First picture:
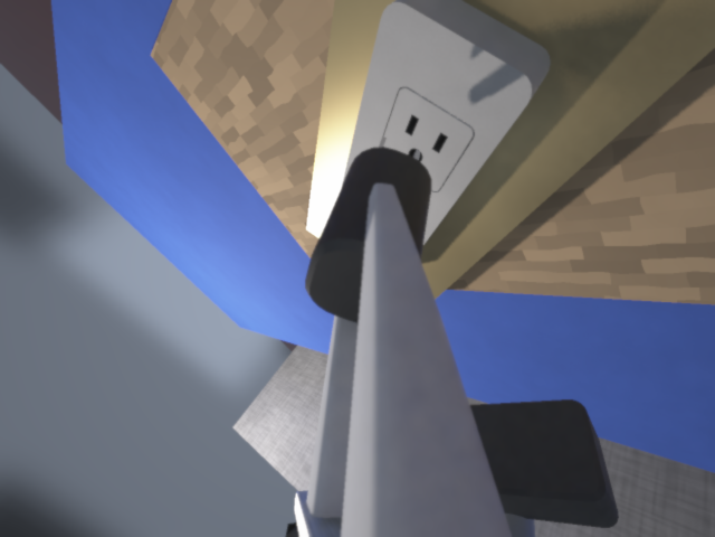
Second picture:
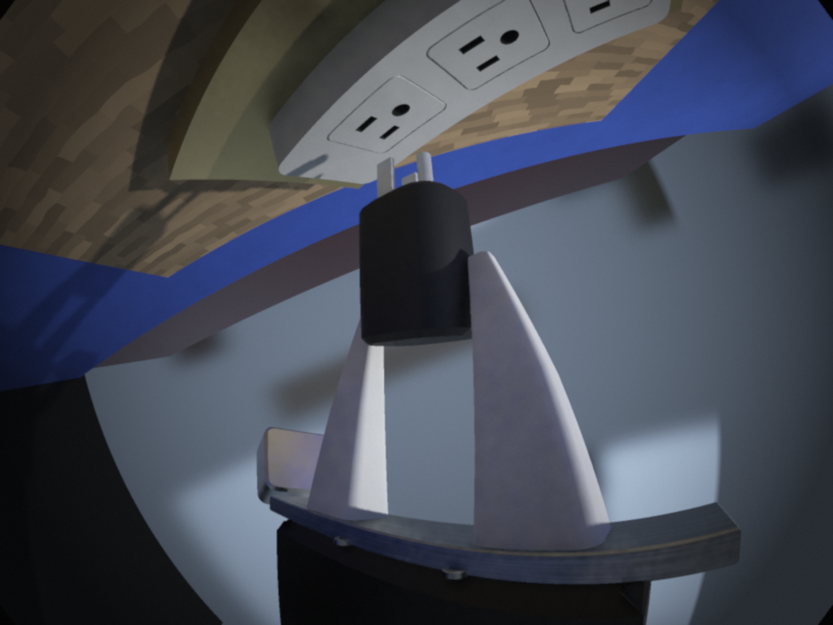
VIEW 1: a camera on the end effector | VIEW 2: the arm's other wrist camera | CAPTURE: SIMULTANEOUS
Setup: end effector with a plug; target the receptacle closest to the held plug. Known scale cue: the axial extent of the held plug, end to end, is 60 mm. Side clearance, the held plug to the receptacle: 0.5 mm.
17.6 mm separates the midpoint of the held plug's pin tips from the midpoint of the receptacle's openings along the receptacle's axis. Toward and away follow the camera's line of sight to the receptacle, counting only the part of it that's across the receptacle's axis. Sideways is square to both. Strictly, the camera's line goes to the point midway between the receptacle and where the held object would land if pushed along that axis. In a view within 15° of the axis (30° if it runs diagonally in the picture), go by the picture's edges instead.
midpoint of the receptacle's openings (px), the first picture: (420, 144)
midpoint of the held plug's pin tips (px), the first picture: (393, 162)
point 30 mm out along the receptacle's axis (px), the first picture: (382, 188)
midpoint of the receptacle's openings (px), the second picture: (388, 120)
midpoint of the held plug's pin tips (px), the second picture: (409, 162)
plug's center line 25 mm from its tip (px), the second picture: (413, 227)
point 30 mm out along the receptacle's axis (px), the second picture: (420, 190)
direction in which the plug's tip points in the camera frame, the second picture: [-0.06, -0.98, 0.17]
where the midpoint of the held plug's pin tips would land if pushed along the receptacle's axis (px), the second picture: (391, 123)
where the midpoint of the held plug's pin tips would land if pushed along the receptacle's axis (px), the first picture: (415, 138)
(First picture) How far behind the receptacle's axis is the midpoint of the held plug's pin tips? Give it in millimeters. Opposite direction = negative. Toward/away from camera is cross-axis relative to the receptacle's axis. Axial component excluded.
-0.3
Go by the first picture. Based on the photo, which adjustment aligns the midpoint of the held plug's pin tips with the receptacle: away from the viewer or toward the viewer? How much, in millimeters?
away, 0.3 mm
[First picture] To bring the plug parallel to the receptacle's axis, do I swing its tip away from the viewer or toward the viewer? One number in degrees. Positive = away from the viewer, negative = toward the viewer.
-13.6
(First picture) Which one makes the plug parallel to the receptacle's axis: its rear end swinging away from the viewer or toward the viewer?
away
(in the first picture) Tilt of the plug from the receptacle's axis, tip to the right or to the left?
left
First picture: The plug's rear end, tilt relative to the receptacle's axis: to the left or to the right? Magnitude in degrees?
right, 14.8°
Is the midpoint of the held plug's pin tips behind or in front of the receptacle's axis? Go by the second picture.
behind
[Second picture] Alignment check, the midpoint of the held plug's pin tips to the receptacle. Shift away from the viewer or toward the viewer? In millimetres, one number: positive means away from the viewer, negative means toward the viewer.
-3.2
